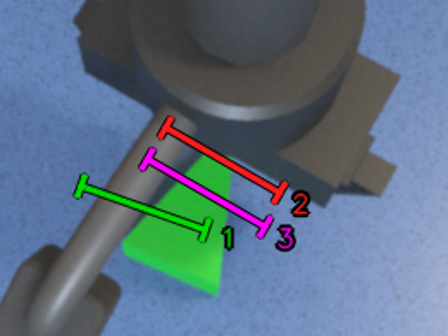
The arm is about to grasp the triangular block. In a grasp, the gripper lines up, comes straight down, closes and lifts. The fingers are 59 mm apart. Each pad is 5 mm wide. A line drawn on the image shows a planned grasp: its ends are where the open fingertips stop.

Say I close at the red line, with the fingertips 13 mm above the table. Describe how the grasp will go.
It's held firmly, and lifts cleanly.
